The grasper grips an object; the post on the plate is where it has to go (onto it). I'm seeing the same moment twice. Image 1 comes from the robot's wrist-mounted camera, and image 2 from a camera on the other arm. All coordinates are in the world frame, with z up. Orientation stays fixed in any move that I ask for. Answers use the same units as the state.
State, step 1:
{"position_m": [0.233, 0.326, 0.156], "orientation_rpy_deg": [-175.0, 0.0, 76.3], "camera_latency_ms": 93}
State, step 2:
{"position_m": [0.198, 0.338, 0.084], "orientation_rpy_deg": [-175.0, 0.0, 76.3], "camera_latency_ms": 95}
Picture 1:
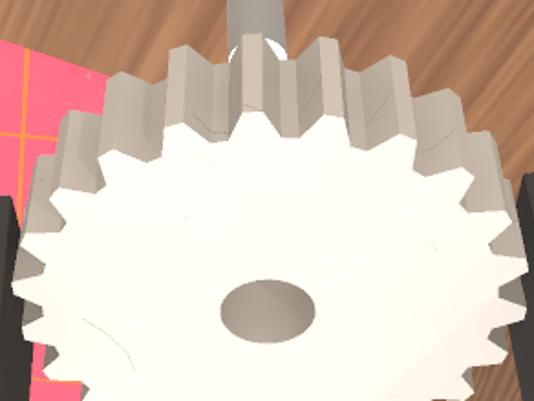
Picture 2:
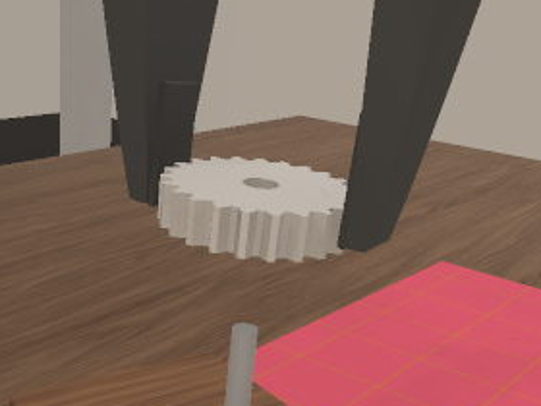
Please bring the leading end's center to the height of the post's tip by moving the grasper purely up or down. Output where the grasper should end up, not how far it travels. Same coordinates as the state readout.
[0.198, 0.338, 0.056]
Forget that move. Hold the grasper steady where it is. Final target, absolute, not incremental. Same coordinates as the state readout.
[0.198, 0.338, 0.084]
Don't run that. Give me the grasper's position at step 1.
[0.233, 0.326, 0.156]
